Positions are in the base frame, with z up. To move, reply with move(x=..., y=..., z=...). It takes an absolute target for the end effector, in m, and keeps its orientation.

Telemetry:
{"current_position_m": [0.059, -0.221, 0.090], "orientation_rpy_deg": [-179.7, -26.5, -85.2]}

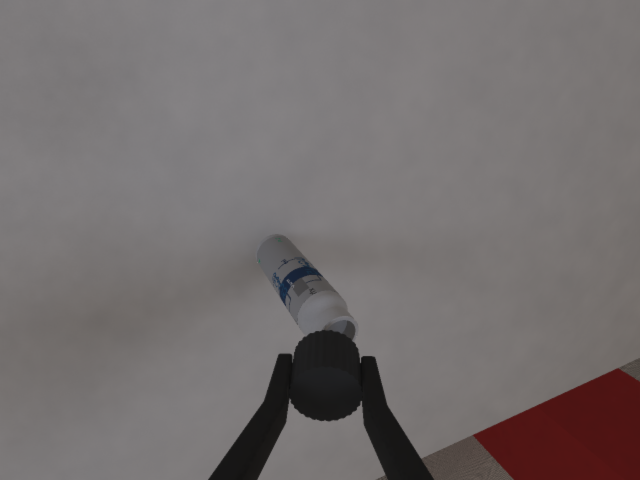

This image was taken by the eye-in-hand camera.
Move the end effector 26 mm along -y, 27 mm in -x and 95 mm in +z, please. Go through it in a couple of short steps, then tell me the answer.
Now at [0.059, -0.221, 0.090]
Move by [-0.027, -0.026, 0.095]
x: 0.059 - 0.027 = 0.032
y: -0.221 - 0.026 = -0.247
z: 0.090 + 0.095 = 0.185
So: move(x=0.032, y=-0.247, z=0.185)
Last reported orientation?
[-179.7, -26.5, -85.2]
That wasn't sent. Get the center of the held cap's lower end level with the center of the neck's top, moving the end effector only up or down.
move(x=0.059, y=-0.221, z=0.080)
